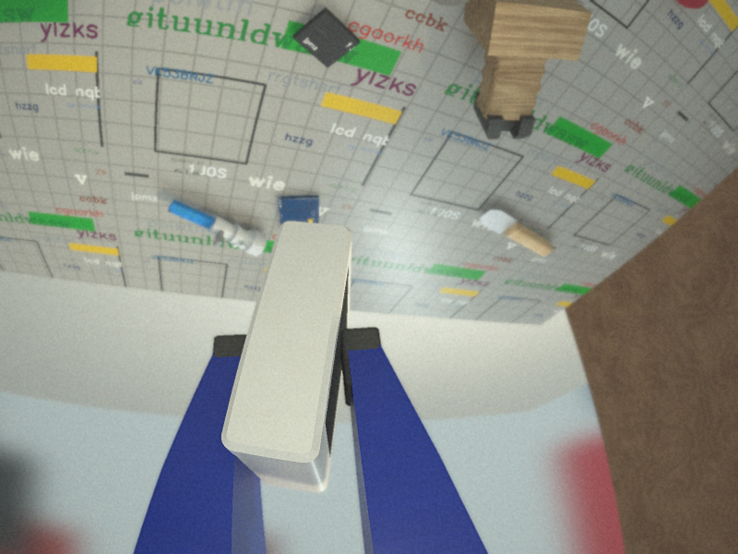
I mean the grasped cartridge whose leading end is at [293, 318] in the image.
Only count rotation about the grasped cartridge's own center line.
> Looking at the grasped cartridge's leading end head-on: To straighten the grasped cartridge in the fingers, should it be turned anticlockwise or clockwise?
anticlockwise

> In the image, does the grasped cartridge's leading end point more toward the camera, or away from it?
toward

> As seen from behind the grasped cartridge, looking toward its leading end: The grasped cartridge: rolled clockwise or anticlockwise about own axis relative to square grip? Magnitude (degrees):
anticlockwise, 12°
